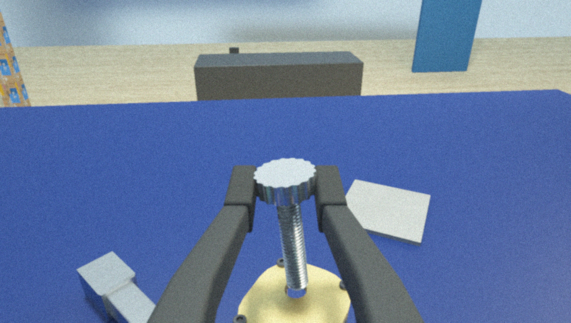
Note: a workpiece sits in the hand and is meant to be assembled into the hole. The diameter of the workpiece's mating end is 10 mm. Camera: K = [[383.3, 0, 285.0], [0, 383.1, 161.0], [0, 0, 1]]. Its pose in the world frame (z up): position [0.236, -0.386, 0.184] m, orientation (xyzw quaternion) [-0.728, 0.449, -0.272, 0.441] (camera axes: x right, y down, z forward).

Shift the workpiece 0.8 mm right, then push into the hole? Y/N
No. That move goes the wrong way. Tilt the workpiece's top 6.0 degrees right, pivoting on its tip. Move the workpiece 0.8 mm left. Then push it straight in.

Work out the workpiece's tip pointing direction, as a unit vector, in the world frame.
[0.02, -0.10, -0.99]

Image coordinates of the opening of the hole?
(295,289)

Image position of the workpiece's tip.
(297,282)

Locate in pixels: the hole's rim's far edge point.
(295,280)

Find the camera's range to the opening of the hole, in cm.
18.2 cm

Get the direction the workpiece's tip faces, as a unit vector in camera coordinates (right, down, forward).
[0.10, 0.89, 0.43]

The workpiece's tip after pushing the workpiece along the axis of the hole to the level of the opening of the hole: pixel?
(297,289)
